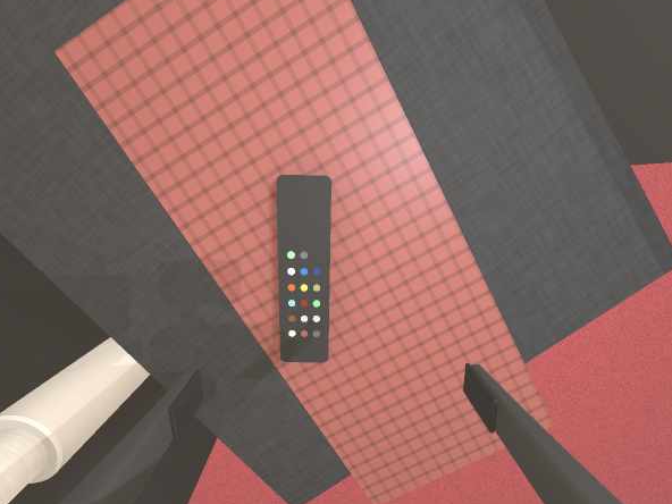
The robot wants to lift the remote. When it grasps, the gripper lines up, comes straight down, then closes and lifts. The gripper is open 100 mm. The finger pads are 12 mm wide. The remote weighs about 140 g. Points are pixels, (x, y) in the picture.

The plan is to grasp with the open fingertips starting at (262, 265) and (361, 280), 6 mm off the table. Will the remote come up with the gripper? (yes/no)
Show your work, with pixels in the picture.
Way in: clear.
The fingers overlap it by 14 mm from their tips.
Width at the pads: 50 mm
Once gripped, the pads press on it about 5° from head-on.
Weight: about 140 g
Center of mass: (304, 272), 0 mm horizontally from the middle of where it's gripped
The pads can hold that.
Answer: yes
